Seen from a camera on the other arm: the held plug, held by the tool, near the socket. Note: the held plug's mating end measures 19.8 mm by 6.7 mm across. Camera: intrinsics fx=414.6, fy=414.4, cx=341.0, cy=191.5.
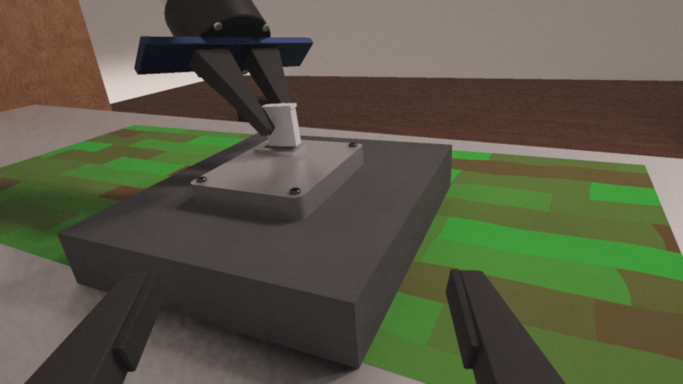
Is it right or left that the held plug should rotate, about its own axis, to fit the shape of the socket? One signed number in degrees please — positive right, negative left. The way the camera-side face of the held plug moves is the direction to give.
-1
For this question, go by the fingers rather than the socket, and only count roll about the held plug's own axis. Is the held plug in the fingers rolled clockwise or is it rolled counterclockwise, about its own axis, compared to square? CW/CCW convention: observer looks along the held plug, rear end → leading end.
counterclockwise
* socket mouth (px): (279, 146)
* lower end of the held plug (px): (285, 144)
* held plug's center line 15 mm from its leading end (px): (280, 121)
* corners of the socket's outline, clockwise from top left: (262, 147), (269, 143), (296, 145), (290, 149)
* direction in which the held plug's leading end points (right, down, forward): [0.12, 0.92, 0.38]
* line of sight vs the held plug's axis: 75°
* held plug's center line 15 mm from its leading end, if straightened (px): (282, 121)
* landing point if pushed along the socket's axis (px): (285, 147)
